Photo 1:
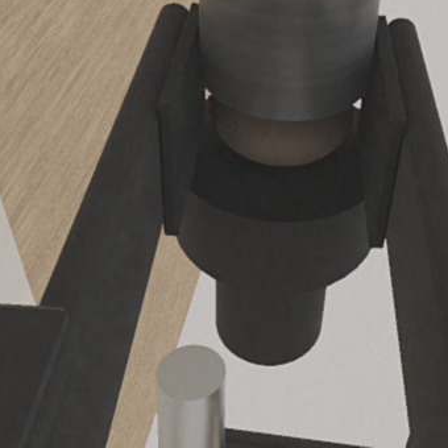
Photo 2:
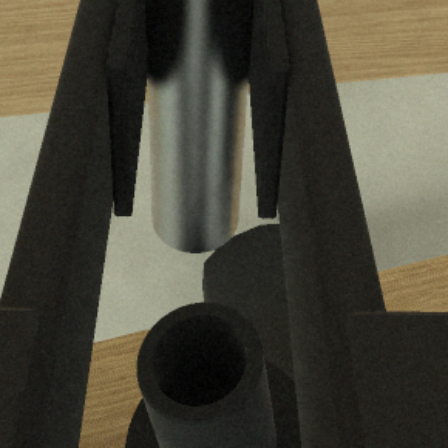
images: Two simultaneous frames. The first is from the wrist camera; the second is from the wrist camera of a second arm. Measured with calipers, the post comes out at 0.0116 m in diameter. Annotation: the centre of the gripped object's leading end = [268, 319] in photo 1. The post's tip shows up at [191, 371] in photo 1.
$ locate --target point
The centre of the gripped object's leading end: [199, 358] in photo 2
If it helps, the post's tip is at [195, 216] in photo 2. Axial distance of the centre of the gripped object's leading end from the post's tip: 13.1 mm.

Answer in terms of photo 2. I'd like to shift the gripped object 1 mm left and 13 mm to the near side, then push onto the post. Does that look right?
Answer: Not yet. That move goes the wrong way. Swing the gripped object's tail end 9 deg left, pivoting on its leading end. Move the gripped object 1 mm left and 13 mm to the far side. Then guide it straight on.
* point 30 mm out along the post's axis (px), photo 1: [190, 222]
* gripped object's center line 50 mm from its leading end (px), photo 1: [286, 46]
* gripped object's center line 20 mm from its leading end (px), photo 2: [217, 432]
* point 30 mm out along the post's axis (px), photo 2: [192, 339]
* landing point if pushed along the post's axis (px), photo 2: [201, 300]
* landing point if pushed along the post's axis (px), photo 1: [265, 380]
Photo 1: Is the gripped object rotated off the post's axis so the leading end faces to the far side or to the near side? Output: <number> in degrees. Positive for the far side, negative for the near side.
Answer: 9
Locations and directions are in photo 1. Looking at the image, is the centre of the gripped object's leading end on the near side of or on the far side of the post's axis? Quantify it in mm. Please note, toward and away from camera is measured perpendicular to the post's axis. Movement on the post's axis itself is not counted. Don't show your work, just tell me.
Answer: near side, 2 mm
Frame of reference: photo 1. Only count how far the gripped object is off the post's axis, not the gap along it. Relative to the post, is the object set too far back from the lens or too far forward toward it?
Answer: Too far forward toward the lens, 2 mm.
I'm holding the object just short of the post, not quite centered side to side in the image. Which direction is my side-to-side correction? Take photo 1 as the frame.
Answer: Leftward.
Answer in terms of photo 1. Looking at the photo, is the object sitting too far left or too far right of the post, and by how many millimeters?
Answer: Too far right, 12 mm
